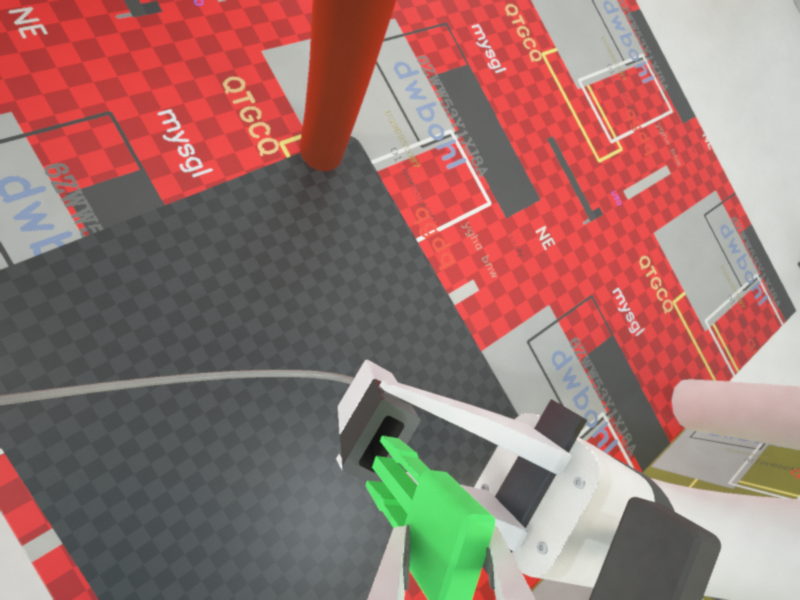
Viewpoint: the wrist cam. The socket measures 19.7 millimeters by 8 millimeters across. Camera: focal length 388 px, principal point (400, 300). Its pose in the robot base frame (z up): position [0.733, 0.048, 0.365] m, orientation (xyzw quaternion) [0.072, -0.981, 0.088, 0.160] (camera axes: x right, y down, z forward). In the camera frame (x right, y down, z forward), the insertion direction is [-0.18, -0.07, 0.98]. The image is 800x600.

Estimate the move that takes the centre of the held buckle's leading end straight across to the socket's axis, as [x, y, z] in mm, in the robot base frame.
[-0.4, -2.2, 0.6]
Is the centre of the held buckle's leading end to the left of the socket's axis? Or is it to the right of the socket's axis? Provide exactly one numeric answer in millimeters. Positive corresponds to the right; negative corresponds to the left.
-1.3
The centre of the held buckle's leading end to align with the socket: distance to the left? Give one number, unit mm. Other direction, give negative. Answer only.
-1.3
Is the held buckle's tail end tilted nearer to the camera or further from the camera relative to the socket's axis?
Further
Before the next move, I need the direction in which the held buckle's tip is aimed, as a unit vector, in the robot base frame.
[0.17, -0.24, -0.96]
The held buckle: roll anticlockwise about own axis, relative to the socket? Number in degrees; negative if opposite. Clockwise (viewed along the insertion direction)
12
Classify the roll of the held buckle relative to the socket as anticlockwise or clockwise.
Anticlockwise
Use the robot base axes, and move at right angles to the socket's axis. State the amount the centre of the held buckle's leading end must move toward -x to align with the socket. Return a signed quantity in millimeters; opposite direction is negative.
0.4
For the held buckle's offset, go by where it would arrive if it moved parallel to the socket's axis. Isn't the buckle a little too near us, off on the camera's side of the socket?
No
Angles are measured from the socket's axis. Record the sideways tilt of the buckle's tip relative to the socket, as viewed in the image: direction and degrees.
Left, 14°
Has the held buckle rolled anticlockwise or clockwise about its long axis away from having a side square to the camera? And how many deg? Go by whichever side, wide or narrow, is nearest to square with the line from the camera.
35 deg anticlockwise
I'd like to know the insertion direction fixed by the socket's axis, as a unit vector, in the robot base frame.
[-0.12, -0.24, -0.96]
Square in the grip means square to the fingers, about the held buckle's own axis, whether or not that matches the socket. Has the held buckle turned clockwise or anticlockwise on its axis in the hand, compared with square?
Clockwise
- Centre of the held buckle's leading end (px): (382, 462)
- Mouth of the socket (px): (381, 444)
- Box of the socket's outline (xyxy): [356, 413, 406, 474]
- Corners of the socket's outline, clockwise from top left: (386, 413), (406, 424), (376, 474), (356, 464)
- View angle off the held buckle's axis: 38 deg
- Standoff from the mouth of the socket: 8.3 mm
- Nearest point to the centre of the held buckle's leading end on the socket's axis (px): (385, 455)
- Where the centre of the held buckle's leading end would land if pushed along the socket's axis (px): (379, 450)
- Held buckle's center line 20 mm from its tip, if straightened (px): (392, 497)
